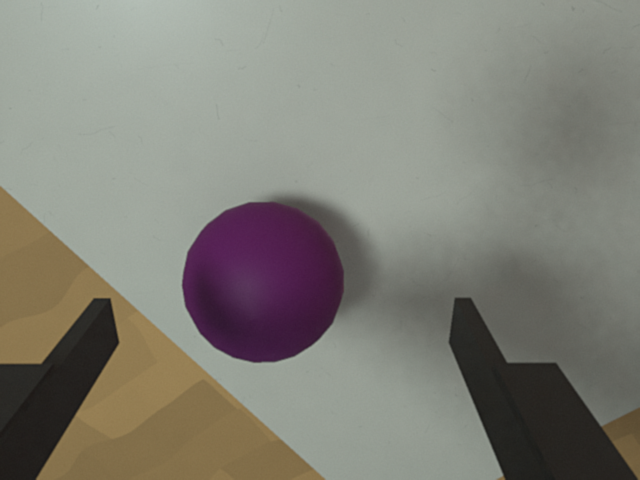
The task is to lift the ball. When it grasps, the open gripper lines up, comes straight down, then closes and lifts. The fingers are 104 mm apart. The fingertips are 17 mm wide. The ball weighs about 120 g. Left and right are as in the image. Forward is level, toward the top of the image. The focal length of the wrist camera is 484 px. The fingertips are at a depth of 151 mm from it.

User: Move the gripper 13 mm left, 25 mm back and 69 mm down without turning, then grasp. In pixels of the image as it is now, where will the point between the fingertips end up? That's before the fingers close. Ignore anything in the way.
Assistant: [265, 281]

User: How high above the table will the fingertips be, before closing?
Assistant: 34 mm

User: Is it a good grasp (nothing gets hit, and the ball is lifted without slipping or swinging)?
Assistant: Yes.

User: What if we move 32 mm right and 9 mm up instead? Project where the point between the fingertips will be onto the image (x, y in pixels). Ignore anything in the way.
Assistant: [391, 334]

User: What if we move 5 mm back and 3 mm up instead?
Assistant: [284, 337]
